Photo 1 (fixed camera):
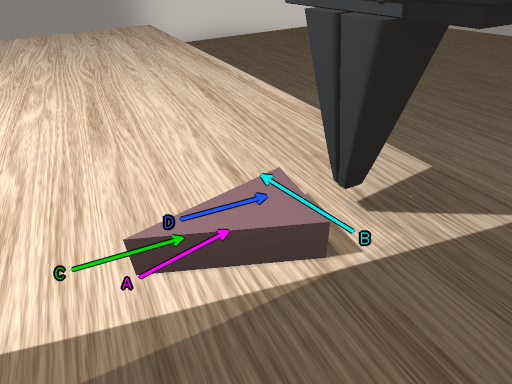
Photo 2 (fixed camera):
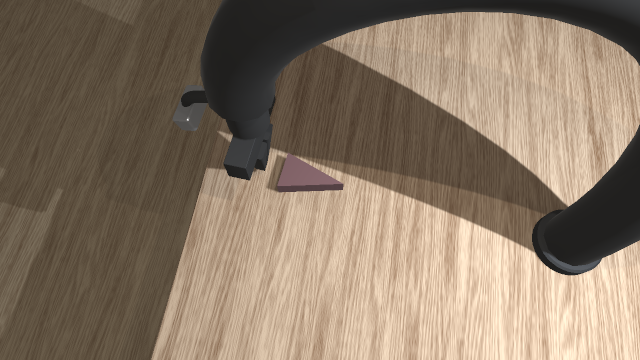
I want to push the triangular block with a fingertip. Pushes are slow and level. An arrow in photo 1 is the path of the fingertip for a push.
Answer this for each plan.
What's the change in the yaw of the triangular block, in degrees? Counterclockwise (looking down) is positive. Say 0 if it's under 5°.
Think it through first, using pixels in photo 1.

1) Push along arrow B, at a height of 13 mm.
Center of mass: (249, 223)
Path: (352, 231) to (262, 175)
Looking along the push, its line passes 34 mm right of the center of mass.
Pushing on the right turns it counterclockwise.
Answer: 14
